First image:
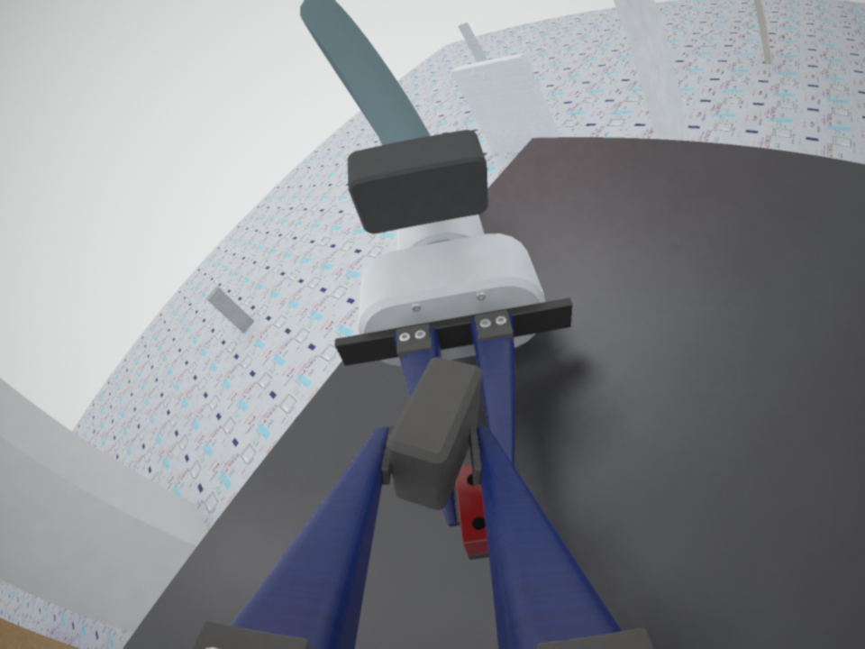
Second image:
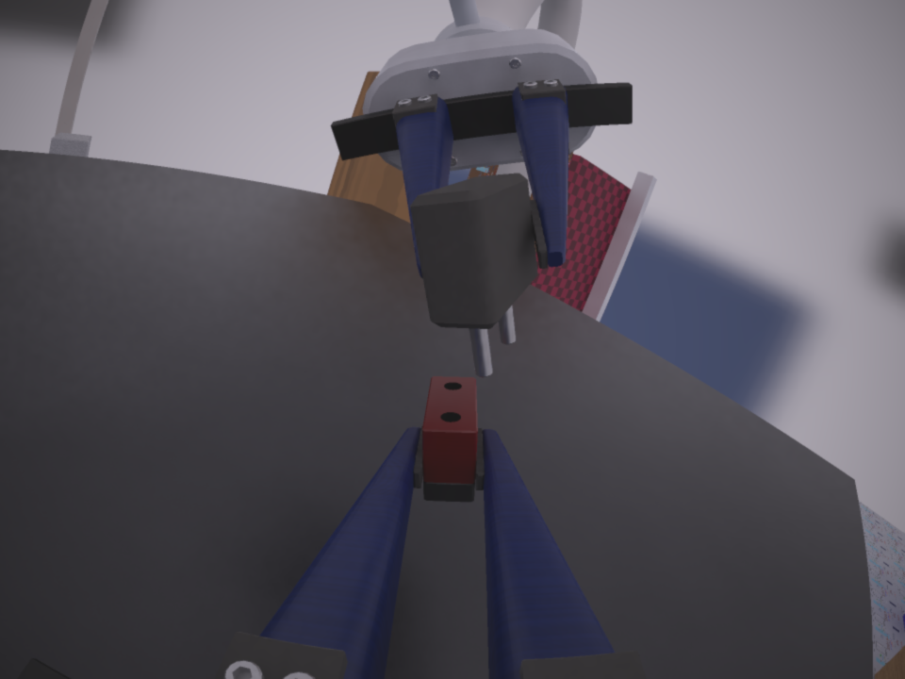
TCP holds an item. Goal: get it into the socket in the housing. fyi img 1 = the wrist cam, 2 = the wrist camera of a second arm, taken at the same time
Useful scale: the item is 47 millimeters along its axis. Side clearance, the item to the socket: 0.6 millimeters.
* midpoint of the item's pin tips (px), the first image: (438,484)
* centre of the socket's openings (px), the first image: (476,500)
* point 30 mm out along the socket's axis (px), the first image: (467,465)
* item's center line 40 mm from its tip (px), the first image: (437,415)
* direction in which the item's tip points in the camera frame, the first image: [0.02, 0.77, 0.63]
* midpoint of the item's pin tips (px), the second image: (497,357)
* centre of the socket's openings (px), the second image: (451,400)
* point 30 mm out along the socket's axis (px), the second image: (453,299)
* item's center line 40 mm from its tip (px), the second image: (477,208)
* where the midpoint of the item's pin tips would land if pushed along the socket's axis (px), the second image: (494,405)
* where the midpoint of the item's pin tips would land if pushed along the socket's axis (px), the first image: (444,499)
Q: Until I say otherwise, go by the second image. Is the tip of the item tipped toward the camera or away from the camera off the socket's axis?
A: away
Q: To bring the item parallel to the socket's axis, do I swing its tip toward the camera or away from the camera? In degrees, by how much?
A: toward, 4°
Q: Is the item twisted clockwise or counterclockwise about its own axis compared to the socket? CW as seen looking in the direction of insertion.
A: clockwise
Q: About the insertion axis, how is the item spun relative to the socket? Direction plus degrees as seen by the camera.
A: CW 23°
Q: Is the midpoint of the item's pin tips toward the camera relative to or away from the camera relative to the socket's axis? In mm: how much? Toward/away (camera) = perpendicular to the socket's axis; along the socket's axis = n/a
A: toward, 2.1 mm
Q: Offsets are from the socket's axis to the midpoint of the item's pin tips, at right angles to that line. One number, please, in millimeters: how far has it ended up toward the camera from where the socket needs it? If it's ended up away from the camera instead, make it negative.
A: +2.1 mm
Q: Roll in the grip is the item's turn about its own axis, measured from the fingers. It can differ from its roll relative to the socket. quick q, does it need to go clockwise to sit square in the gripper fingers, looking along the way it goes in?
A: no
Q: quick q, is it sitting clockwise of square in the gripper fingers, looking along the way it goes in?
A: yes
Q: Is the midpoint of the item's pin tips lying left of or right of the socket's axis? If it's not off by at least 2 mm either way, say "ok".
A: right
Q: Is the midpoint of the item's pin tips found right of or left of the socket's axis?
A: right
